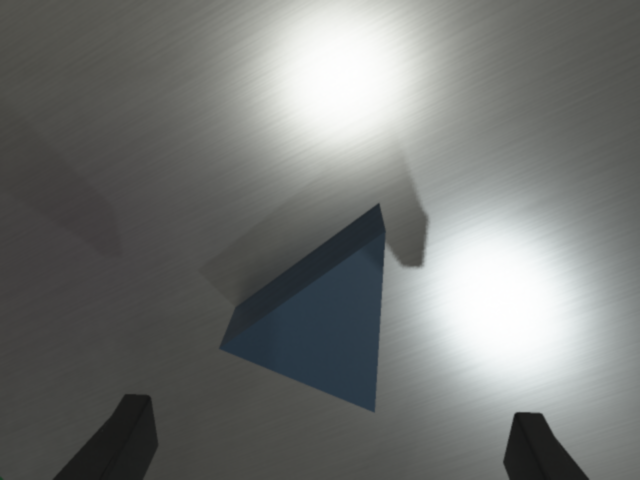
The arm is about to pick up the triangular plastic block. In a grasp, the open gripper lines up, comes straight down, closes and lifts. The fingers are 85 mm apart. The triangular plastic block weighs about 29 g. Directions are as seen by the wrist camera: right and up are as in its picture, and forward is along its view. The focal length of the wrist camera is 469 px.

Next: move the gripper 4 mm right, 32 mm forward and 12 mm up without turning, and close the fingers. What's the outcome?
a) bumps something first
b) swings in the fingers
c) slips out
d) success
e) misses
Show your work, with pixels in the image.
Open fingertips: (203, 344) and (478, 355)
Their height above the table: 15 mm
Way in: clear.
The fingers overlap it by 9 mm from their tips.
Width at the pads: 46 mm
Once gripped, the pads press on it head-on.
Weight: about 29 g
Center of mass: (326, 314), 12 mm horizontally from the middle of where it's gripped
The pads can hold that.
Answer: d

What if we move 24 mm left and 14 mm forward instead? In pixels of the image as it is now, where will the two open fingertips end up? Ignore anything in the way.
(86, 401) and (398, 416)
